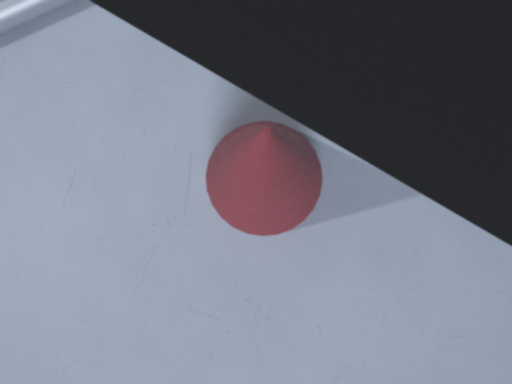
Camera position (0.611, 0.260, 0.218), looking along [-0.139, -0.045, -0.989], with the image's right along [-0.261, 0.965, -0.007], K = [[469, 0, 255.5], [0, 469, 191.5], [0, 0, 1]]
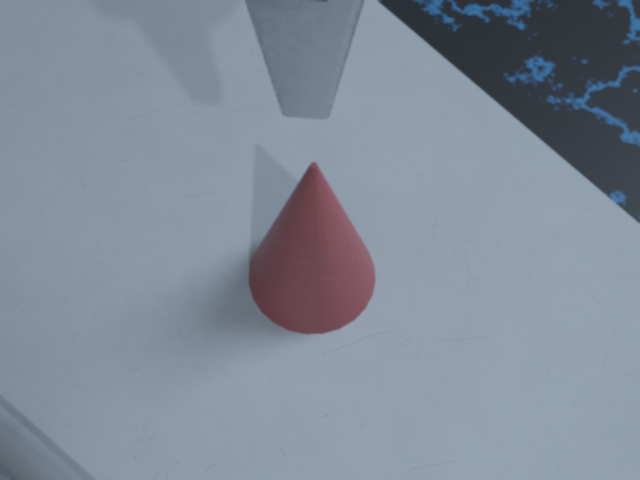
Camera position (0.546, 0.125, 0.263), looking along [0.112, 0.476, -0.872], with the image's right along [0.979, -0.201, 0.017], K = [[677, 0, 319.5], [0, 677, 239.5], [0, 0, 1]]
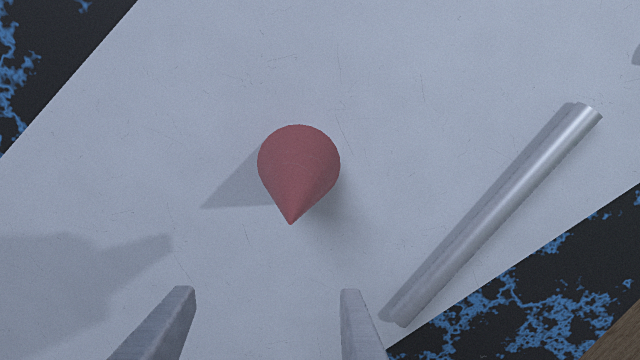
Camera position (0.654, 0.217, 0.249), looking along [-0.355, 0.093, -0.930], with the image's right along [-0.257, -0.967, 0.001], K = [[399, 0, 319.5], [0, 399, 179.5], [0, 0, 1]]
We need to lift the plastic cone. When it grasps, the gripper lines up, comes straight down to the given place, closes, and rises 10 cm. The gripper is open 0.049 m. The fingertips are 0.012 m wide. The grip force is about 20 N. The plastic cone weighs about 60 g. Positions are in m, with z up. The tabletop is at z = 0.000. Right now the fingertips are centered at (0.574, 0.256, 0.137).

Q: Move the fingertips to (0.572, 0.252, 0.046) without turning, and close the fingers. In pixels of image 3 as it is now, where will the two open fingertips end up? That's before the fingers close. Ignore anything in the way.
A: (251, 193) and (339, 195)

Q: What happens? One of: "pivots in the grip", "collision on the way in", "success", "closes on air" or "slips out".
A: success

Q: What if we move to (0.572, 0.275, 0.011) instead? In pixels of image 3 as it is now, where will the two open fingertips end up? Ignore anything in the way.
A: (224, 179) and (301, 181)

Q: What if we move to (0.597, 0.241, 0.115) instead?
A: (228, 200) and (362, 202)

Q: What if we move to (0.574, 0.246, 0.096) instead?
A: (244, 232) and (356, 234)
